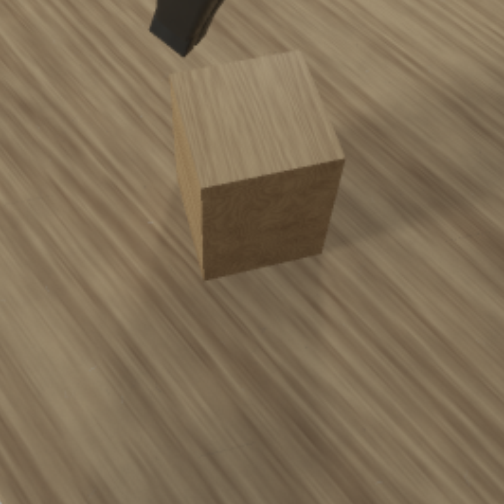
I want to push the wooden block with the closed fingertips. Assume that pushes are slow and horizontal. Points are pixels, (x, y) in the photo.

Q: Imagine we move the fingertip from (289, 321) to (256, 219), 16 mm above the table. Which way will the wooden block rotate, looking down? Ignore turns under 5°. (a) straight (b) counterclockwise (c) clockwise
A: a

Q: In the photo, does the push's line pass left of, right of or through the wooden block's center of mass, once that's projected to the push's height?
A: Through it

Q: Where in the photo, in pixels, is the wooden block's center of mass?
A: (250, 169)

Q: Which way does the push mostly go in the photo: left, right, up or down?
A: up
